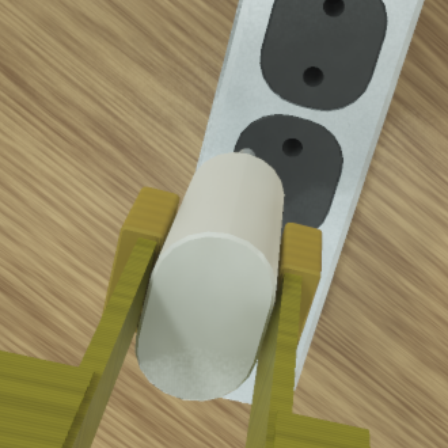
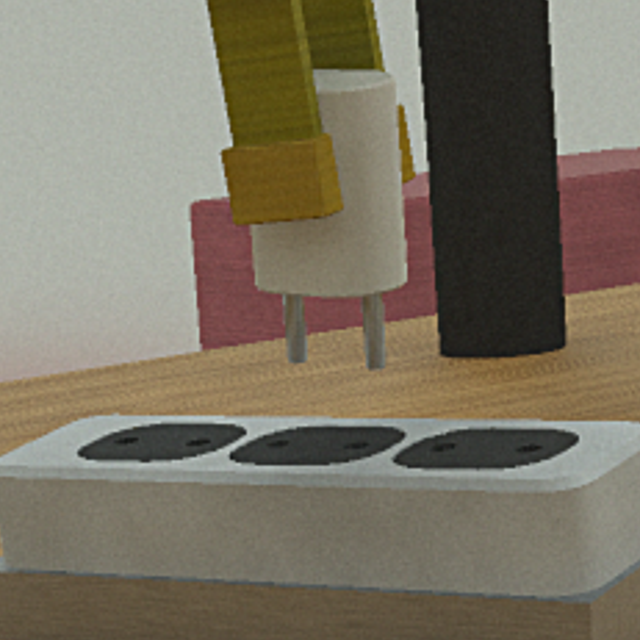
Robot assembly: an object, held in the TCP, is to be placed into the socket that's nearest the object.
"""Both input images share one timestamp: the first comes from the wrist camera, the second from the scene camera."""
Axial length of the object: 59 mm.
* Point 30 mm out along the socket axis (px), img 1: [276, 234]
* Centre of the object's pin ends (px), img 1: [237, 191]
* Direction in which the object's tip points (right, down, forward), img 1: [-0.06, -0.25, 0.97]
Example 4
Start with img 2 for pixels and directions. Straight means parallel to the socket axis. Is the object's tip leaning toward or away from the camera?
It's leaning away from the camera.
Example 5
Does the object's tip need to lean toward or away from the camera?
It needs to lean toward the camera.
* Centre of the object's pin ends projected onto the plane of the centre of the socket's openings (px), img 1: [243, 168]
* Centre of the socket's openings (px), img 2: [317, 444]
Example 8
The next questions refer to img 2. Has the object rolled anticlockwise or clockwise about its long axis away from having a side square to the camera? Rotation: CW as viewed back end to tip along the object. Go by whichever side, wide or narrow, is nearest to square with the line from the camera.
Clockwise
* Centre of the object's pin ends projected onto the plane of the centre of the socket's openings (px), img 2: [345, 430]
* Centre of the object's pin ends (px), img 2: [336, 364]
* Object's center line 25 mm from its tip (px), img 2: [328, 246]
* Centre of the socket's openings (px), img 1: [283, 179]
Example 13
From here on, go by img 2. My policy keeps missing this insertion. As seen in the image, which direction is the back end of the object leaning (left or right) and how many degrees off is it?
Right, 3 degrees
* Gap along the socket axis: 14 mm
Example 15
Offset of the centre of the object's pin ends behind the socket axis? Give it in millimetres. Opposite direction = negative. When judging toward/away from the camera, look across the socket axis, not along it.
+9
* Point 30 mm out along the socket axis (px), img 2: [297, 302]
